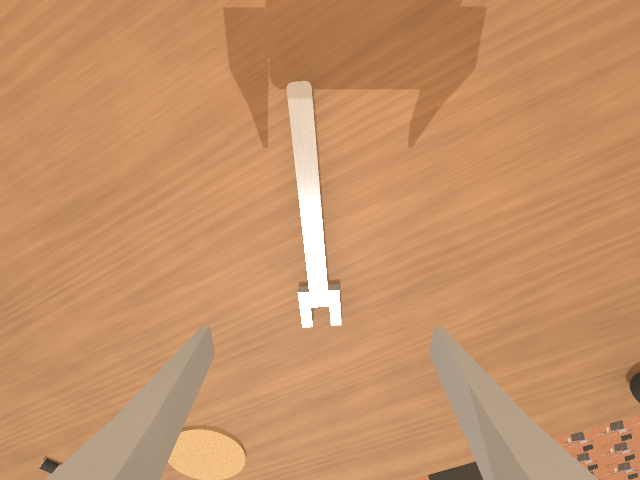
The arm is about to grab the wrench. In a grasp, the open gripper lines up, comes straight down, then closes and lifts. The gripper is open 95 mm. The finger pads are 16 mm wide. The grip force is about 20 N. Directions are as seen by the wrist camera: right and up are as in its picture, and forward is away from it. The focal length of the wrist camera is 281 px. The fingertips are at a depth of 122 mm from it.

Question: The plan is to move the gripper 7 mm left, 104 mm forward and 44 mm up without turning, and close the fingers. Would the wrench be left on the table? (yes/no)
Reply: yes
